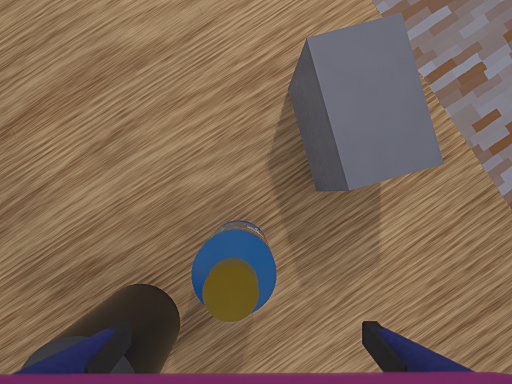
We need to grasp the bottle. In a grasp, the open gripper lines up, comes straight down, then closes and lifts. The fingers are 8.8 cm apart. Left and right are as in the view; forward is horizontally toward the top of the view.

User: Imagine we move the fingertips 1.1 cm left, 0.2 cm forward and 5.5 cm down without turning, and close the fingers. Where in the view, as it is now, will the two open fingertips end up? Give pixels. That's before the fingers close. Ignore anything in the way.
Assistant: [150, 285] and [307, 285]

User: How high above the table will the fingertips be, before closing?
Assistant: 9.8 cm

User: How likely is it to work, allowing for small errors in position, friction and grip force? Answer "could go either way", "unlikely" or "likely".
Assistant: likely

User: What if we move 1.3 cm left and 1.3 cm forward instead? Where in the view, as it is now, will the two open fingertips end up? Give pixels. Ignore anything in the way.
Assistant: [97, 298] and [327, 298]

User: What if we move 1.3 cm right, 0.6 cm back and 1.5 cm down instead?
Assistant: [176, 331] and [378, 331]
